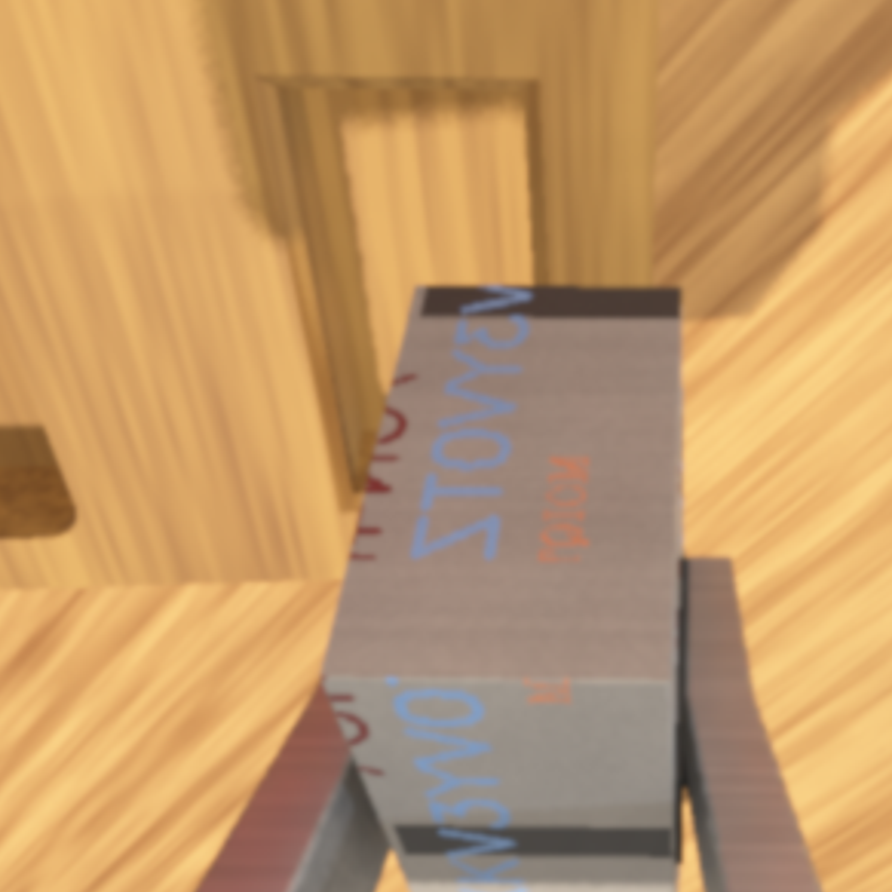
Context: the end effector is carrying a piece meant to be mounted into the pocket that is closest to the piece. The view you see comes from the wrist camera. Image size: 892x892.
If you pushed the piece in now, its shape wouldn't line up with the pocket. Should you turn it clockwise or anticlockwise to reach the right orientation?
Turn it clockwise.
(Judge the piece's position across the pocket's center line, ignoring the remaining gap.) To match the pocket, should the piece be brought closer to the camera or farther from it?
Closer
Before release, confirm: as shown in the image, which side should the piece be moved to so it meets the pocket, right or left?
Left
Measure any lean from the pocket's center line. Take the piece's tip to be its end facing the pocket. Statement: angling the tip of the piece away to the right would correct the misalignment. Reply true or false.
false
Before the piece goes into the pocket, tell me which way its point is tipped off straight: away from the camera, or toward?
Toward
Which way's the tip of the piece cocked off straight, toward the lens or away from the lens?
Toward
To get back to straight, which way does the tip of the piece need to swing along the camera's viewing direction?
Away from the camera
